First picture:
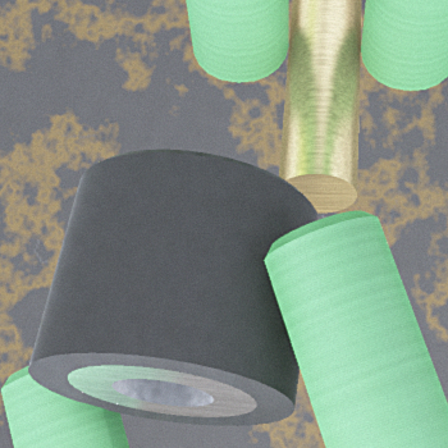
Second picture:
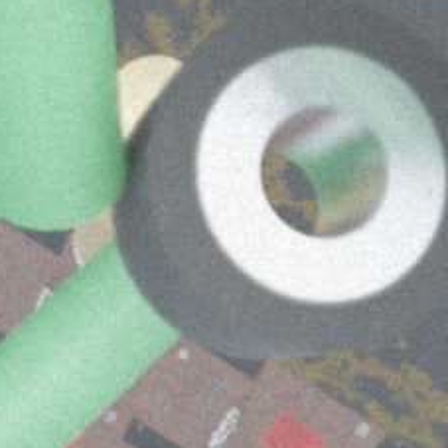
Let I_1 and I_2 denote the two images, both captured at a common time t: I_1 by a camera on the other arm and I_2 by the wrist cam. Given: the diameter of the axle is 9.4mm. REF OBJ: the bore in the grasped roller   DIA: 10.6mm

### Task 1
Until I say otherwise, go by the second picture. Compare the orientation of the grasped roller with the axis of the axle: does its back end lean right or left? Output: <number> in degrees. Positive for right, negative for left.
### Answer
6
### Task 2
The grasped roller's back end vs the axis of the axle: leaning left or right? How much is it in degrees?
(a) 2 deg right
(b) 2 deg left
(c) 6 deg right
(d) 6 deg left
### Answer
c
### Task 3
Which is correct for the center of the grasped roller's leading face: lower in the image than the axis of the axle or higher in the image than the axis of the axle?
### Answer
lower
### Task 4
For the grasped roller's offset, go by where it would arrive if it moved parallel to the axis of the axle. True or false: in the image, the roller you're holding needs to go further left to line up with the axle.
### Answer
True
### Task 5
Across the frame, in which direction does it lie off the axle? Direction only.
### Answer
right
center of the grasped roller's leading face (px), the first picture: (201, 201)
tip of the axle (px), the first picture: (317, 194)
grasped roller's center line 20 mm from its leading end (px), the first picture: (166, 375)
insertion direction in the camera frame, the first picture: [0.02, -0.80, 0.60]
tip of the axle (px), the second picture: (156, 106)
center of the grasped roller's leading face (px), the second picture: (262, 207)
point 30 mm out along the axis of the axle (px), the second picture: (175, 28)
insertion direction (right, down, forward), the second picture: [-0.18, 0.11, 0.98]
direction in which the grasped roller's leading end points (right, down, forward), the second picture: [-0.29, 0.11, 0.95]
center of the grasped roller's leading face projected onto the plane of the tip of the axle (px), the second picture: (260, 209)
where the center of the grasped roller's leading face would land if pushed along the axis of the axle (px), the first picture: (202, 189)
